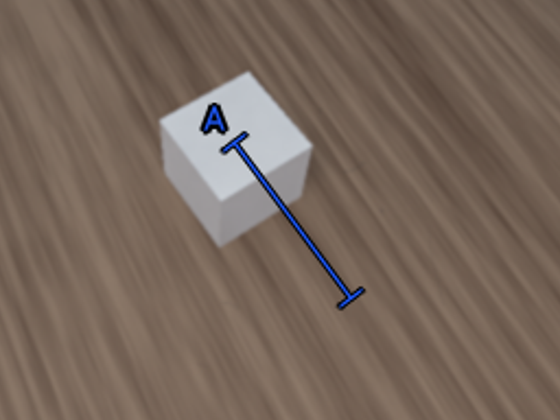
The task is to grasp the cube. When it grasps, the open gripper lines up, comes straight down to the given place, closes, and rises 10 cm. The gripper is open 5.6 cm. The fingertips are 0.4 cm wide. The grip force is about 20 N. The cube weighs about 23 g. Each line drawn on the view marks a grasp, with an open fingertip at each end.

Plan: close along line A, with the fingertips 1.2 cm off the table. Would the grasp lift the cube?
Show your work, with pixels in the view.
Open fingertips: (234, 142) and (350, 298)
Way in: a finger hits the cube at (228, 96).
Answer: No
